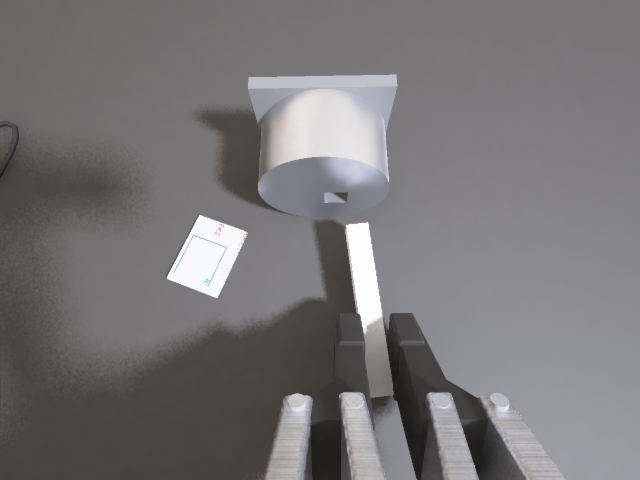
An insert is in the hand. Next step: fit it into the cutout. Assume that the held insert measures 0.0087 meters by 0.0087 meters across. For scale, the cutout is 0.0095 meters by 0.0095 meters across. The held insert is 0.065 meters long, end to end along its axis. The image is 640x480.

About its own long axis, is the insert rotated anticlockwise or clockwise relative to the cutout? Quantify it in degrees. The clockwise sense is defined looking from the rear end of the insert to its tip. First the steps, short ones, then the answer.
Across its tip, its midline runs from (345, 228) to (366, 225)
Matched to the cutout, that would run from (345, 228) to (366, 225)
So it's rolled about 0°
Final answer: 0°

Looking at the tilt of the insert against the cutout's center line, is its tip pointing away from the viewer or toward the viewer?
Toward

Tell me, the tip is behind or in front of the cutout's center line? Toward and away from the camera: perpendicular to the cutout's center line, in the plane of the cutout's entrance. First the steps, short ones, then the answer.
Tip at (356, 226), cutout at (336, 197)
Gap along the axis ≈ 10.7 mm
Pushed straight in, it lands at (355, 203)
Its miss has a component of 6.5 px away from the viewer
Scale that way ≈ 1.04 px/mm
Offset = 6.5 / 1.04 = 6.2 mm
Final answer: Behind

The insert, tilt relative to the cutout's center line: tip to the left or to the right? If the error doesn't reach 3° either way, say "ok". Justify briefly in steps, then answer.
Tip at (356, 226)
50 mm back along its center line: (374, 352)
If it were straight, that would be at (361, 353)
The difference has a component of 13.6 px to the right
At about 2.7 px/mm, that's 13.6 / 2.7 = 5.0 mm
Its rear end leans asin(5.0 / 50) = 6° that way, so its tip points to the left
Final answer: Left

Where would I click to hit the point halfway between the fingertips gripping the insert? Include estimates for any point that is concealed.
(373, 341)

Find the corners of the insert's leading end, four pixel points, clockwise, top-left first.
(346, 225), (367, 222), (365, 228), (345, 231)

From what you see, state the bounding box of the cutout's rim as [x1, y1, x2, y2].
[324, 192, 348, 202]

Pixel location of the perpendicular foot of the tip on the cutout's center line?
(336, 221)
